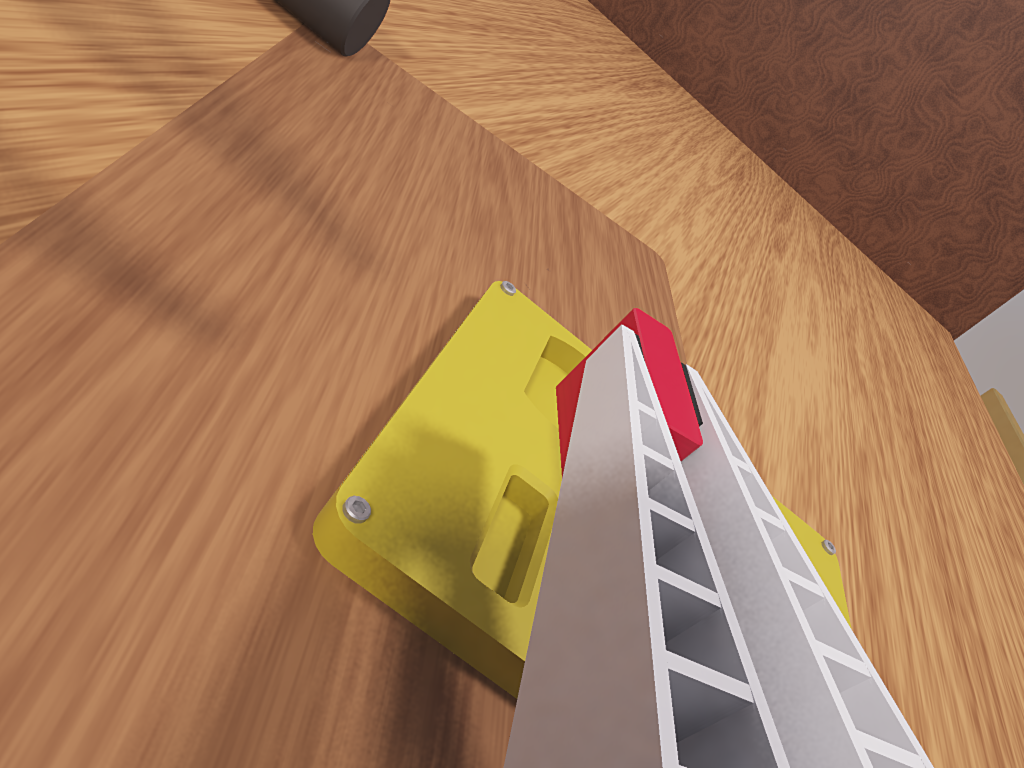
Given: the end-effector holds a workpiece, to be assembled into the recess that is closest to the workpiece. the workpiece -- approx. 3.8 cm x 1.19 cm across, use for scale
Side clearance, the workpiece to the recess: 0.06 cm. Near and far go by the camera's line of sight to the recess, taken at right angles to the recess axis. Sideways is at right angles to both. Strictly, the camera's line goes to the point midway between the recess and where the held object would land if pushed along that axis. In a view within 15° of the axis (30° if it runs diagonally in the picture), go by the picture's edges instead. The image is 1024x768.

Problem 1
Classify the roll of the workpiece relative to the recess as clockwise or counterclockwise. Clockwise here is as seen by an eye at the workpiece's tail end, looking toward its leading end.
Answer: Counterclockwise
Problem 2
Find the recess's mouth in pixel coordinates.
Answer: [518, 529]
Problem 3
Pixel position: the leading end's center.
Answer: [578, 449]
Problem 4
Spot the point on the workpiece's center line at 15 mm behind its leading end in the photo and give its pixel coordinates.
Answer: [622, 409]
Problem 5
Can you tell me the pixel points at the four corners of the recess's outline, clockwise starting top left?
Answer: [517, 467], [554, 496], [520, 603], [474, 569]
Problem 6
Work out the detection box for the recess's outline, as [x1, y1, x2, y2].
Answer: [474, 467, 554, 603]
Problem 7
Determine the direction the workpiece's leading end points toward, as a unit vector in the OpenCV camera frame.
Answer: [-0.58, 0.62, 0.52]
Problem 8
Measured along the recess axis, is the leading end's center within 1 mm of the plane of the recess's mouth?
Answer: No
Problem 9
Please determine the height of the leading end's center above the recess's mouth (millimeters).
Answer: 28.4 mm
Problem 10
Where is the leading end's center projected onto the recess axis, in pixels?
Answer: [591, 464]
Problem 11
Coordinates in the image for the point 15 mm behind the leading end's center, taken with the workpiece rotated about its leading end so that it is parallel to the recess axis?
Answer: [621, 409]
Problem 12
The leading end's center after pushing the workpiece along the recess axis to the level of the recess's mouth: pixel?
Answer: [507, 515]
